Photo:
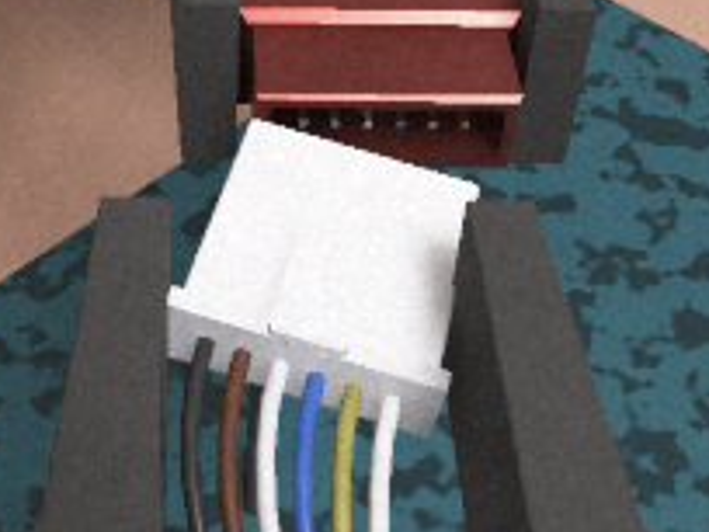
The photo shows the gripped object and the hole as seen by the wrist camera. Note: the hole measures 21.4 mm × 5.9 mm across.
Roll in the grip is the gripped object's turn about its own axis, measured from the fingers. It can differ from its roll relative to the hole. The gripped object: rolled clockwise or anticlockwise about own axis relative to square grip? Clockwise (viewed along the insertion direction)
clockwise
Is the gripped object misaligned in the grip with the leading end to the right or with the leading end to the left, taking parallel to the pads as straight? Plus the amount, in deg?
right, 15 deg
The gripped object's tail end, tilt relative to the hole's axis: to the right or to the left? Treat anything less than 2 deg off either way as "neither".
left
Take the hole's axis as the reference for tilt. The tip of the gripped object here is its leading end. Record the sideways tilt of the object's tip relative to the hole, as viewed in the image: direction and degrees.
Right, 15°
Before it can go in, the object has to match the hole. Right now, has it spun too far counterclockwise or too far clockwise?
clockwise
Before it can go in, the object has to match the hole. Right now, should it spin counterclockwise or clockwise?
counterclockwise
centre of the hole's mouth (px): (385, 134)
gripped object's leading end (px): (358, 171)
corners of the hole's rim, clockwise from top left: (269, 107), (507, 110), (498, 160), (267, 158)
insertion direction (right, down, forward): [0.00, -0.65, 0.76]
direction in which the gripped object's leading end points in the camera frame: [0.26, -0.64, 0.72]
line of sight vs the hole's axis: 40 deg
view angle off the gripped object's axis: 42 deg
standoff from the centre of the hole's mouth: 4.4 mm
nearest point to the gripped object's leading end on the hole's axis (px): (389, 165)
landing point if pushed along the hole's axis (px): (355, 140)
